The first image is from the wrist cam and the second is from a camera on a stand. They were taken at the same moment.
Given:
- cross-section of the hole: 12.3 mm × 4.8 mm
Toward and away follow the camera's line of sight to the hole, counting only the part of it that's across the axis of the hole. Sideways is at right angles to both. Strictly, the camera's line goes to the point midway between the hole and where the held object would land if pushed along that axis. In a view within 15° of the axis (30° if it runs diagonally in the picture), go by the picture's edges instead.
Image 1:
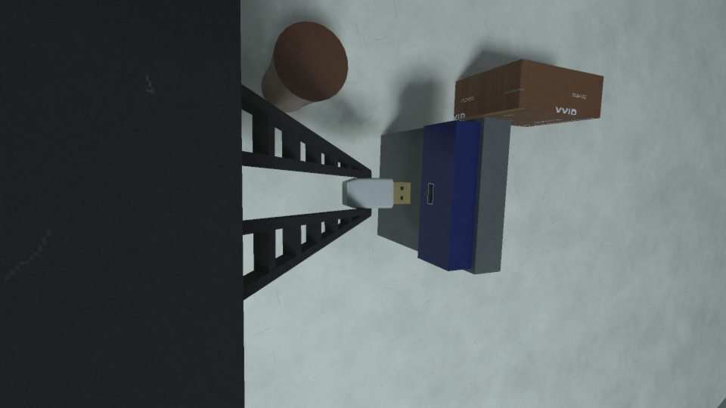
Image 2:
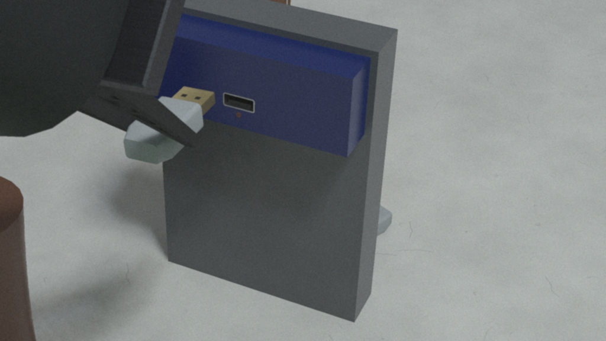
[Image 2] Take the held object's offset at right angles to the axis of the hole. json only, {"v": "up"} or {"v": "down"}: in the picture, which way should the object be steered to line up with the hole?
{"v": "down"}

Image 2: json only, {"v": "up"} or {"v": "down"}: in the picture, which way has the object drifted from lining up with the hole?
{"v": "up"}

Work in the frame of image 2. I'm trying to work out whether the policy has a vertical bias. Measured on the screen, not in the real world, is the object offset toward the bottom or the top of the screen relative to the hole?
Top

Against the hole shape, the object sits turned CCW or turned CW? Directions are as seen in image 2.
CCW

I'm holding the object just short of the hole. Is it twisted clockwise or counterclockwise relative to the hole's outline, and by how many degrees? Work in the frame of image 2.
Counterclockwise, 4.1 degrees.

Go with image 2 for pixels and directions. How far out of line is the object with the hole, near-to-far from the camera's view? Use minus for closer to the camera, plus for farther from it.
-12 mm
